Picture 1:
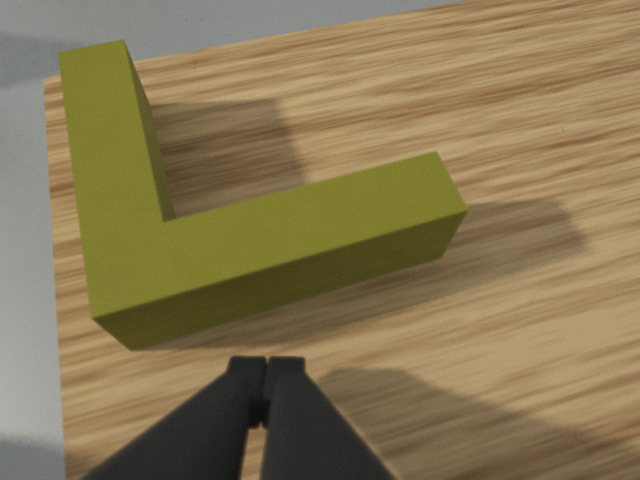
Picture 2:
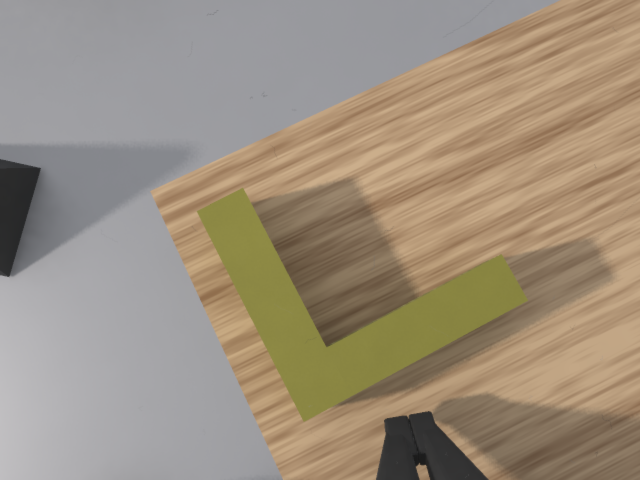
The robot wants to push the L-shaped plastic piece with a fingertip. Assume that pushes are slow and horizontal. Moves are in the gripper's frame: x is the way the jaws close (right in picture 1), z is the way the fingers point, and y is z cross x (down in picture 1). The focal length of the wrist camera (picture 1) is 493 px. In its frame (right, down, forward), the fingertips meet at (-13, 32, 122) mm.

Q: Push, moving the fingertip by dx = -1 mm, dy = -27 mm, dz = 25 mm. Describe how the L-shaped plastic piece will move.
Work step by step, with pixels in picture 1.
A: The push goes from (267, 369) to (271, 238).
In picture 1, it goes mostly up.
The center of mass is at (212, 211).
The push's line passes right of the center of mass.
Pushing up, right of the center of mass, turns it counterclockwise.
Answer: It slides, and turns counterclockwise by about 10° (seen from above).
